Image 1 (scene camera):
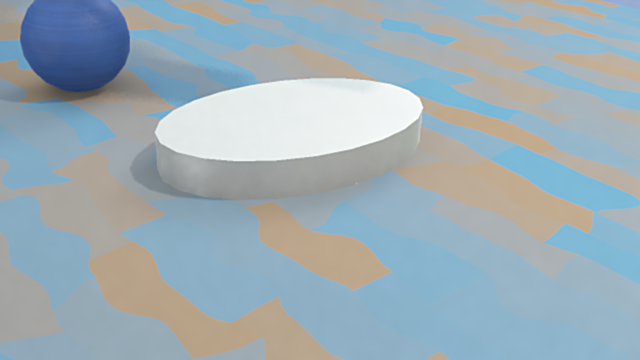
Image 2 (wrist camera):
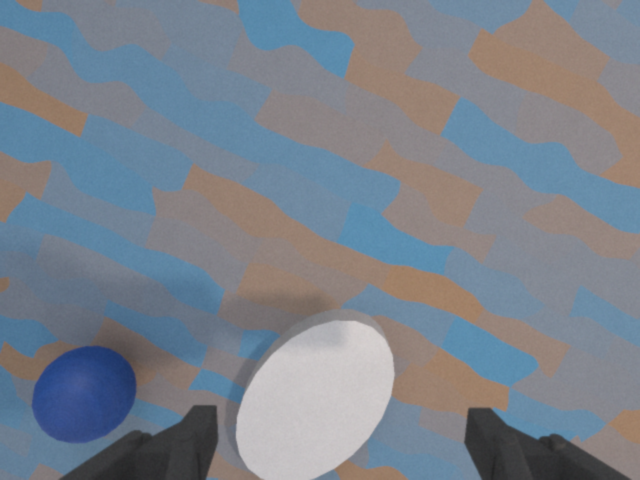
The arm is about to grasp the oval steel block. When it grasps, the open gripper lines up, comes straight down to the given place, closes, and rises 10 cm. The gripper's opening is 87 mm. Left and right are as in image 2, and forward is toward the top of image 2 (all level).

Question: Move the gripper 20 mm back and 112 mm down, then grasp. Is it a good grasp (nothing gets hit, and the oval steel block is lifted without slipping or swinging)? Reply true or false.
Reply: false

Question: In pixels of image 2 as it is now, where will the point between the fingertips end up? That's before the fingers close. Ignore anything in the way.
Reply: (332, 332)
